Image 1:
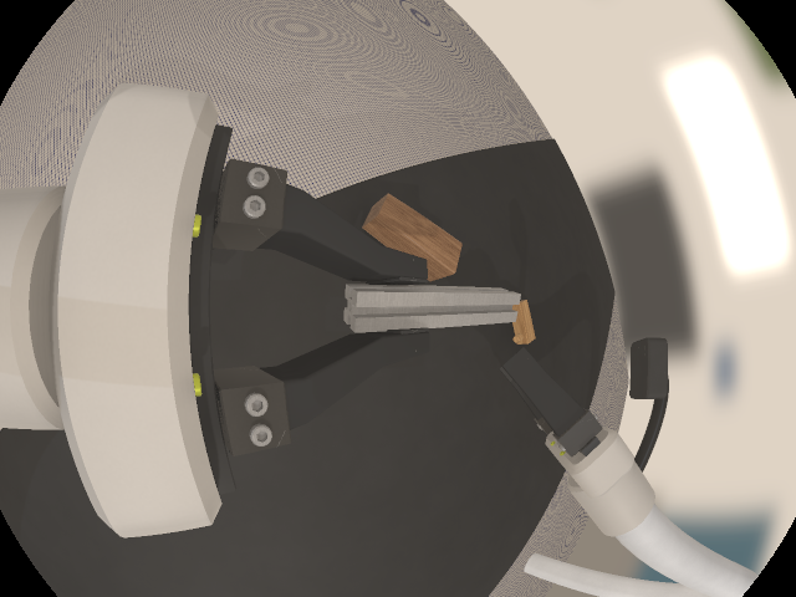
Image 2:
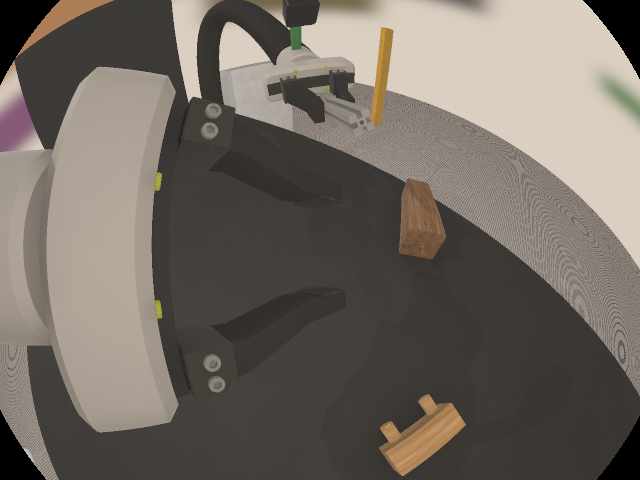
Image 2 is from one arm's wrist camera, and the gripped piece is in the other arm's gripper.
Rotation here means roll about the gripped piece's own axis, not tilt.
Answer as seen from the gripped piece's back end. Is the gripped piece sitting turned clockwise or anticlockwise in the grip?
Clockwise

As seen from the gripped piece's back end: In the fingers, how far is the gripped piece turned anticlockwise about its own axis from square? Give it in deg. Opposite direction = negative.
-17

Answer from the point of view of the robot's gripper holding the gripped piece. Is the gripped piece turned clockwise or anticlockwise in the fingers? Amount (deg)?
Clockwise, 17 deg

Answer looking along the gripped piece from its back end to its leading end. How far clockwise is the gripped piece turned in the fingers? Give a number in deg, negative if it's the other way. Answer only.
17
